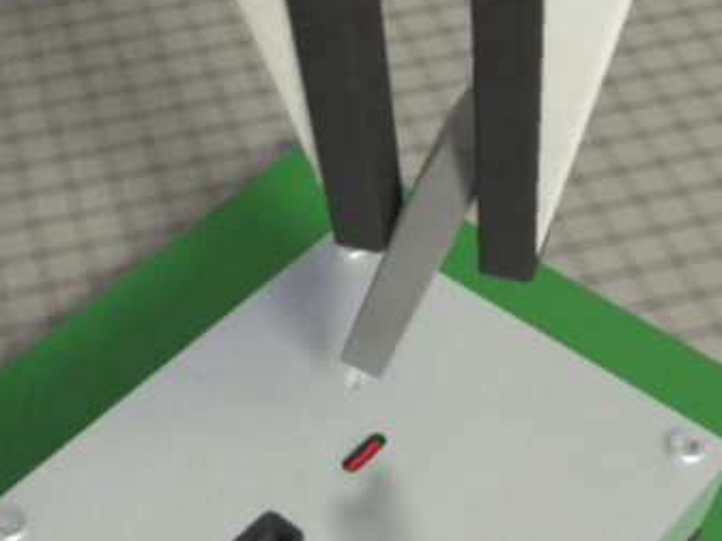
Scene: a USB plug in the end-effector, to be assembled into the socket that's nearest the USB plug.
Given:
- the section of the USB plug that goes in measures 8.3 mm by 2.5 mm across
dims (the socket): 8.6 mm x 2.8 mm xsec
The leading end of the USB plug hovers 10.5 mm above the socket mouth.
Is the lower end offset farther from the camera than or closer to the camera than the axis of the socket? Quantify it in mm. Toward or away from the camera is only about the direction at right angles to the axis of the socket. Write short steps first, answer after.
Lower end at [360, 366], socket at [364, 452]
Gap along the axis ≈ 10.5 mm
Pushed straight in, it lands at [357, 414]
Its miss has a component of 37.9 px farther from the camera
Scale that way ≈ 5.33 px/mm
Offset = 37.9 / 5.33 = 7.1 mm
Answer: 7.1 mm farther

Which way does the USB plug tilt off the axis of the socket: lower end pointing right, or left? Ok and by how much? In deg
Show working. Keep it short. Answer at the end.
Lower end at [360, 366]
30 mm back along its center line: [423, 233]
If it were straight, that would be at [372, 197]
The difference has a component of 53.8 px right
At about 8.42 px/mm, that's 53.8 / 8.42 = 6.4 mm
Its rear end leans asin(6.4 / 30) = 12° that way, so its lower end points left
Answer: 12° left

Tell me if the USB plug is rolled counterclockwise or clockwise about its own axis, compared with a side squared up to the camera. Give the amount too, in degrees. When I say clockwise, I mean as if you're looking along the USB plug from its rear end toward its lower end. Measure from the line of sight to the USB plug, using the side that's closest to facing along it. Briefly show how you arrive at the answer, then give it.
Across its lower end, its midline runs from [352, 362] to [368, 369]
Square to the camera, that would run from [352, 362] to [368, 370]
So it's rolled about 1° counterclockwise
Answer: 1° counterclockwise

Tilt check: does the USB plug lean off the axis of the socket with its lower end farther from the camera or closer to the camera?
farther

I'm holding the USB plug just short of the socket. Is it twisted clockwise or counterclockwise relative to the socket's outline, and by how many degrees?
Counterclockwise, 21 degrees.

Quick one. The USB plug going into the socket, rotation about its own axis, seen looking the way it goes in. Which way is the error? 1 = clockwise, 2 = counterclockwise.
2

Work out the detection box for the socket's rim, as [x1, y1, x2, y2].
[341, 433, 386, 472]

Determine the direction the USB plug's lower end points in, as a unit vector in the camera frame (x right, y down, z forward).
[-0.18, 0.37, 0.91]

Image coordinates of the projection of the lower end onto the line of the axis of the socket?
[367, 405]
